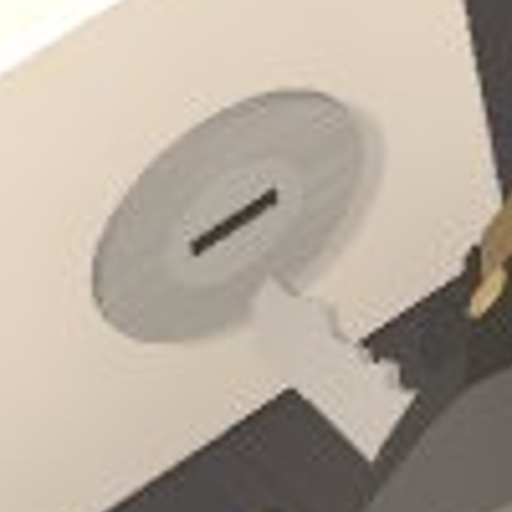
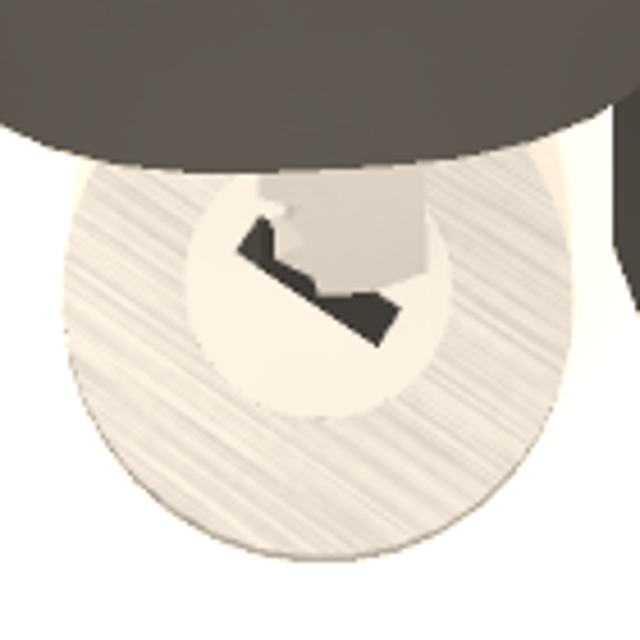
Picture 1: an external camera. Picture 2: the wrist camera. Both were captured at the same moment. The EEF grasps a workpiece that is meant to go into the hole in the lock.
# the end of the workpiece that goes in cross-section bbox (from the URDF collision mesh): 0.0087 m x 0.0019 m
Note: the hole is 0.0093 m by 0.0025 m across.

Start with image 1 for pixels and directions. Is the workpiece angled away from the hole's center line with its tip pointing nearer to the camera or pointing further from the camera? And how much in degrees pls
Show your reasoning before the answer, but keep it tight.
Tip at (267, 290)
20 mm back along its center line: (406, 422)
If it were straight, that would be at (400, 437)
The difference has a component of 6.4 px nearer to the camera
At about 5.72 px/mm, that's 6.4 / 5.72 = 1.1 mm
Its tail end leans asin(1.1 / 20) = 3° that way, so its tip points further from the camera
Answer: further, 3°
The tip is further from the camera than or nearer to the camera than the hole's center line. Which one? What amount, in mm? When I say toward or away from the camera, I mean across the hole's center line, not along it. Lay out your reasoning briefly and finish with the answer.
Image 1: tip at (267, 290), hole at (234, 222)
Image 2: tip at (343, 274), hole at (317, 280)
Let g be the gap along the axis, d the offset away from image 1's camera, and s the offset to the right in image 1
s ≈ -1.8 mm
In image 1 it looks 6.3 mm out along the axis: 0.85 g + 0.53 d = 6.3
In image 2 it looks 0.4 mm out along the axis: 0.32 g + 0.92 d + 0.22 s = 0.4
Solving: g = 8.8 mm, d = -2.2 mm
Answer: nearer, 2.2 mm
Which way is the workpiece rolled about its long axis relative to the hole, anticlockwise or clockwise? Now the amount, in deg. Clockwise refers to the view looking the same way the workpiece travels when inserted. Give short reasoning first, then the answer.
Across its tip, its midline runs from (258, 302) to (275, 278)
Matched to the hole, that would run from (255, 298) to (278, 281)
So it's rolled about 35° anticlockwise
Answer: anticlockwise, 35°
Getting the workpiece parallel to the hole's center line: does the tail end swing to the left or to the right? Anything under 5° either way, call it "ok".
ok
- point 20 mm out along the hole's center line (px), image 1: (365, 367)
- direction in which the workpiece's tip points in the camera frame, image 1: [-0.67, -0.56, 0.48]
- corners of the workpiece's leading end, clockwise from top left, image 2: (316, 257), (367, 254), (369, 292), (318, 295)
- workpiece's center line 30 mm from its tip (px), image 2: (309, 52)
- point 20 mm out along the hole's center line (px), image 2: (327, 141)
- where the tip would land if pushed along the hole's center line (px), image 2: (338, 329)
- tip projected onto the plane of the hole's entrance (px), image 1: (209, 226)
